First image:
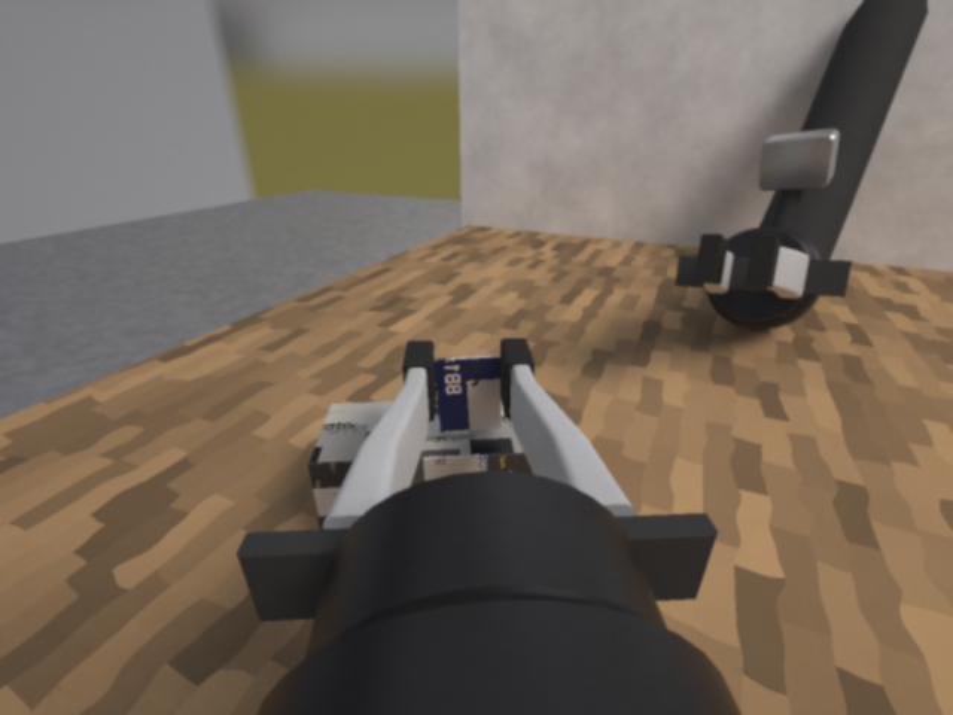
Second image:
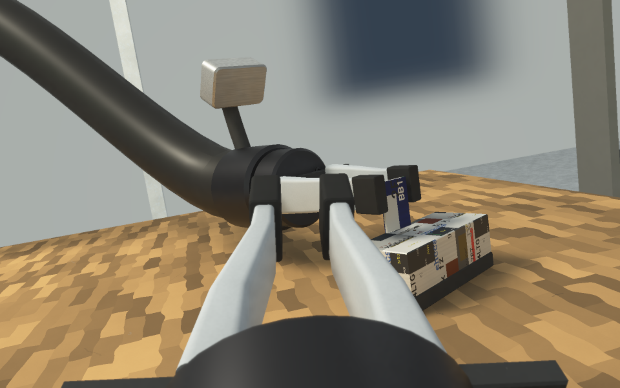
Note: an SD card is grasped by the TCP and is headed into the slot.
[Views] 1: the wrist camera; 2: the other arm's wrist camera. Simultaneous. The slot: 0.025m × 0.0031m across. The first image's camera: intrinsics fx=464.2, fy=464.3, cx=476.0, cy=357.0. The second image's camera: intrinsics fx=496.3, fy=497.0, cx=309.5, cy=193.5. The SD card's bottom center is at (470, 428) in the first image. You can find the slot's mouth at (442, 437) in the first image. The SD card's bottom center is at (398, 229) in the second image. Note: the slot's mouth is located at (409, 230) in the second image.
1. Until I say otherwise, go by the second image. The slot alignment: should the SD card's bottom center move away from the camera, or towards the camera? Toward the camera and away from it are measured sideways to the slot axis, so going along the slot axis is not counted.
away
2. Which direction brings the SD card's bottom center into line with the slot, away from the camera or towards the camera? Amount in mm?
away, 9 mm
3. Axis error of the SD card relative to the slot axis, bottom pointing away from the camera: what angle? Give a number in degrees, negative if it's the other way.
-2.6
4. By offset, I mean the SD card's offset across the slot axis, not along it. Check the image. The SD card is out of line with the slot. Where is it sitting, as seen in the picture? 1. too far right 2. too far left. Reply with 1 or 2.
2
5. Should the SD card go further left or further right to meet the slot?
right
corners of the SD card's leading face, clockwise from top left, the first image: (440, 428), (500, 424), (501, 428), (440, 432)
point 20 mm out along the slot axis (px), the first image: (440, 395)
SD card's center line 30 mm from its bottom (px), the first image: (467, 362)
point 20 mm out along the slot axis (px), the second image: (405, 200)
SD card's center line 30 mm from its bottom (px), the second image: (392, 182)
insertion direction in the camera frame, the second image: [0.15, 0.98, 0.15]
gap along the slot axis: 4 mm
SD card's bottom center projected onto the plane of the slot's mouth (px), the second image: (399, 234)
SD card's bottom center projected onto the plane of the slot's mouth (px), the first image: (470, 436)
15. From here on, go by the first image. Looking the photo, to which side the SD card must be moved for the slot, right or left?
Left
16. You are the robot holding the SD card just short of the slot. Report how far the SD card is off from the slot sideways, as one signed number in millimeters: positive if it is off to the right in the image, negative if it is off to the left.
+11 mm
